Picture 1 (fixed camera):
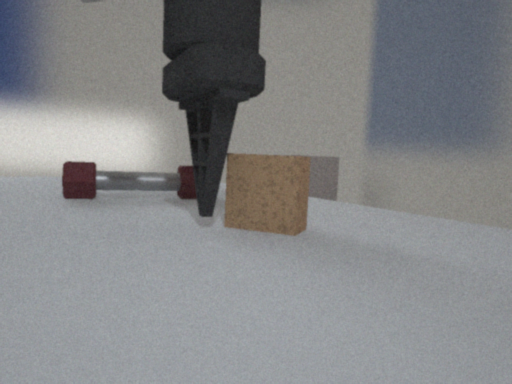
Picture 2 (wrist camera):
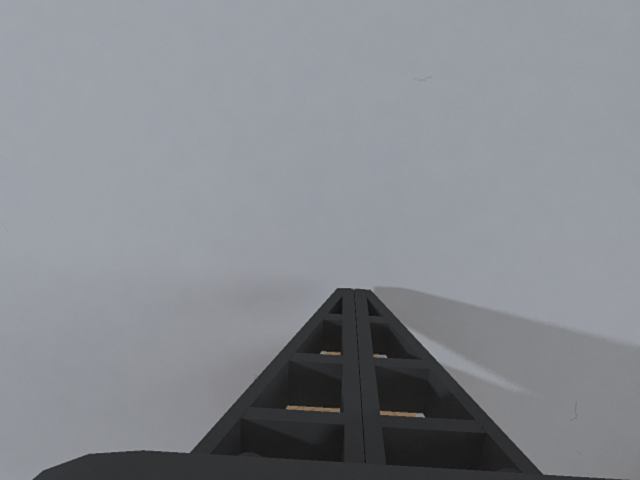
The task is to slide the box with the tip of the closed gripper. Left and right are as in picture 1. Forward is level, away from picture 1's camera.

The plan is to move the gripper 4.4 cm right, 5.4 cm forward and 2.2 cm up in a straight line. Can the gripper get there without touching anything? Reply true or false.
false
